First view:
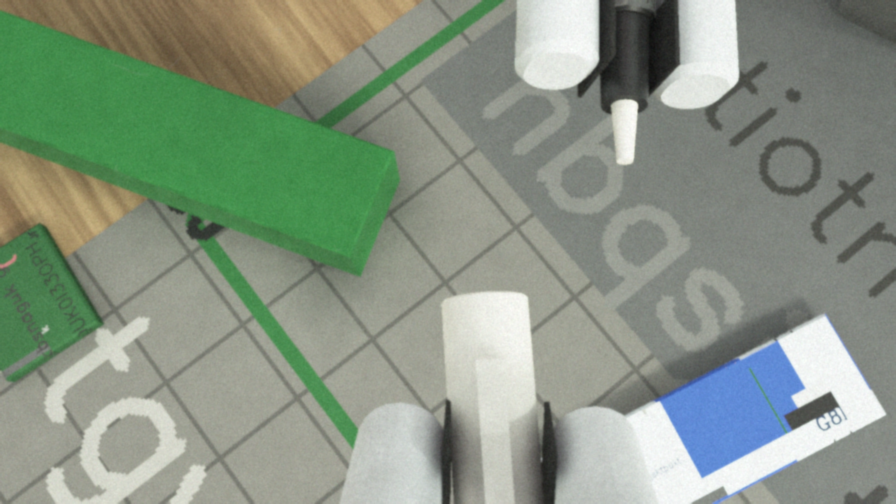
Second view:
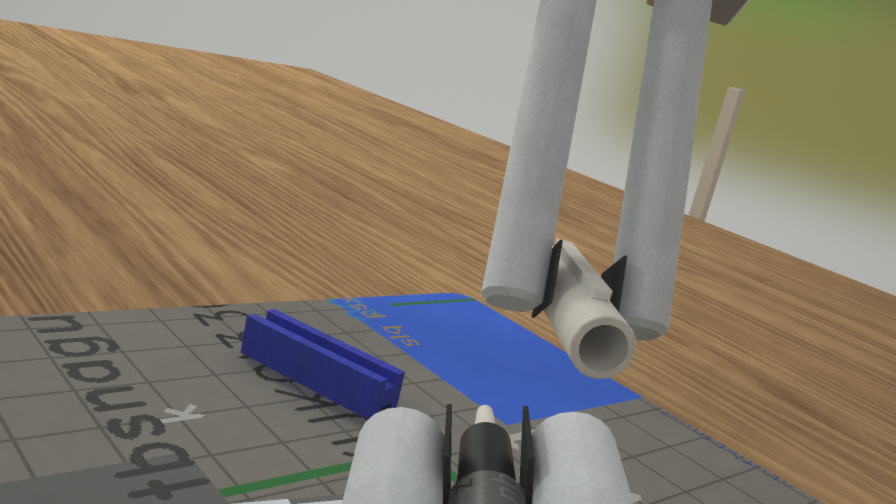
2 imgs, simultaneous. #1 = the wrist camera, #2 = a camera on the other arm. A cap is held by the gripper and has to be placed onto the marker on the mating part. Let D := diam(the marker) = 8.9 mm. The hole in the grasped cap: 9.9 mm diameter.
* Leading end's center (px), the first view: (484, 299)
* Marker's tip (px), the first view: (624, 161)
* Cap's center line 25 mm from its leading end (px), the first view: (496, 465)
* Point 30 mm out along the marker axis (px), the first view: (626, 336)
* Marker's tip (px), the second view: (484, 412)
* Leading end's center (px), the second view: (603, 348)
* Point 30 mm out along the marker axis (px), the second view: (483, 338)
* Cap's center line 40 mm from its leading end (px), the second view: (560, 283)
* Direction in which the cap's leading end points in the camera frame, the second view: [0.09, 0.28, -0.95]
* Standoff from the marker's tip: 2.62 cm
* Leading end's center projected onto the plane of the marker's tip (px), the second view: (625, 414)
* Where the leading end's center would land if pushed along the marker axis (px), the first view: (490, 143)
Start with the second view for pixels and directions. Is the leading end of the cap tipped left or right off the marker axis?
Right
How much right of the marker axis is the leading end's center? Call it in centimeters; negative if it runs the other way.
2.30
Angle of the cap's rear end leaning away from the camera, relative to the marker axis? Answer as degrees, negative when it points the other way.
1
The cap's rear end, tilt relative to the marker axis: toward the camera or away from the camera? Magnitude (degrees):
Away, 1 degree
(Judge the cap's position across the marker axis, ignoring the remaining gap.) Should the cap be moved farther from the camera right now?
No
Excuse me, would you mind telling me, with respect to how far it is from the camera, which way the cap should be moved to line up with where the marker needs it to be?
Nearer the camera
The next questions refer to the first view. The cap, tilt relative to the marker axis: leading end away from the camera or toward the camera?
Toward
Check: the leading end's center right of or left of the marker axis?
Left
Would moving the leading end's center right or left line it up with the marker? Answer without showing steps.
Right
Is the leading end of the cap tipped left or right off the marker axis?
Left
